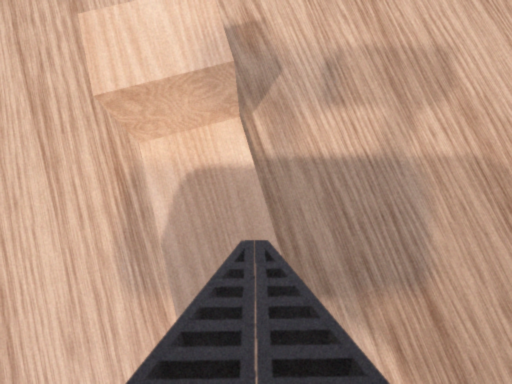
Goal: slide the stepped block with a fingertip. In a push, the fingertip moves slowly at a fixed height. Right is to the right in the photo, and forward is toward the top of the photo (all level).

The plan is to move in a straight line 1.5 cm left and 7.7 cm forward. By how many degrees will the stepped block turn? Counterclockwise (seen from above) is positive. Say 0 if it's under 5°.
6

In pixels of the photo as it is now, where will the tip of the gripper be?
(215, 43)

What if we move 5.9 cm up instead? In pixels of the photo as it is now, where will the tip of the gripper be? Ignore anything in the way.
(254, 223)

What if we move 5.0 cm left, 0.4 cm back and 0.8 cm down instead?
(111, 259)
